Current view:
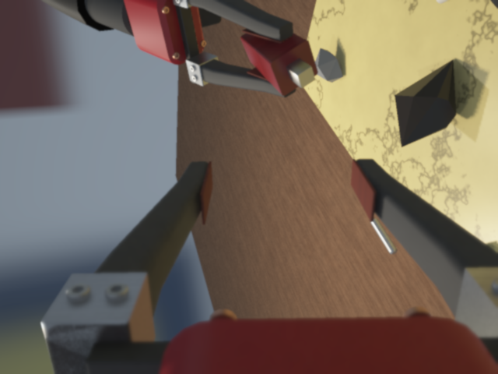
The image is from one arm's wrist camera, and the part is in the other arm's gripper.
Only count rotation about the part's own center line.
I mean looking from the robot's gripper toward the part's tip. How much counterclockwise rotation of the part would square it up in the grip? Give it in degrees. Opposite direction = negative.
+16
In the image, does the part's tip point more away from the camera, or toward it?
toward
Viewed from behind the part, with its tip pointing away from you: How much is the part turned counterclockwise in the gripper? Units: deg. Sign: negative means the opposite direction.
-16
